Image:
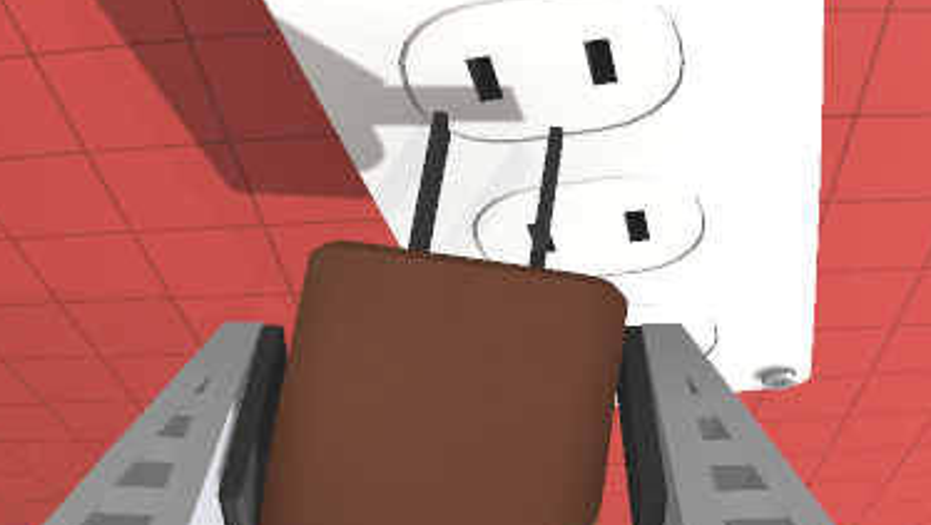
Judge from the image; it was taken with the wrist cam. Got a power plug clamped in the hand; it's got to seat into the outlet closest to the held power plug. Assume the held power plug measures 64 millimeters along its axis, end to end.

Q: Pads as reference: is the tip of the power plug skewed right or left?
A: right

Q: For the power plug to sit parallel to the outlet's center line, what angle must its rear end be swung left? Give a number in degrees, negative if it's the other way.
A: -10.1

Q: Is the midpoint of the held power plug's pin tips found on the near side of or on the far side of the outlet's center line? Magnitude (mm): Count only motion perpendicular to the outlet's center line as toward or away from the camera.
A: far side, 6.6 mm

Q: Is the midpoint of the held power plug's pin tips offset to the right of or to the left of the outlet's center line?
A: left

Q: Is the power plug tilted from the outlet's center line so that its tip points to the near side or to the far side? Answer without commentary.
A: near side

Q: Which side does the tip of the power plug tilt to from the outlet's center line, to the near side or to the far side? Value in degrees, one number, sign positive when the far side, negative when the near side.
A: -12.4

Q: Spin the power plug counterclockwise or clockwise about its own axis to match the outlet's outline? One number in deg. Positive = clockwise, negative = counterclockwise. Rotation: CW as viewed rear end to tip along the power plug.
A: -12.1
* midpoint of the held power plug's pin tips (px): (499, 129)
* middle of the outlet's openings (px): (542, 70)
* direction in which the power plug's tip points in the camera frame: [0.15, -0.95, 0.29]
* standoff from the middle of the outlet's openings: 2.8 mm
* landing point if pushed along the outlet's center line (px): (499, 109)
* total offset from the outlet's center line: 8.2 mm
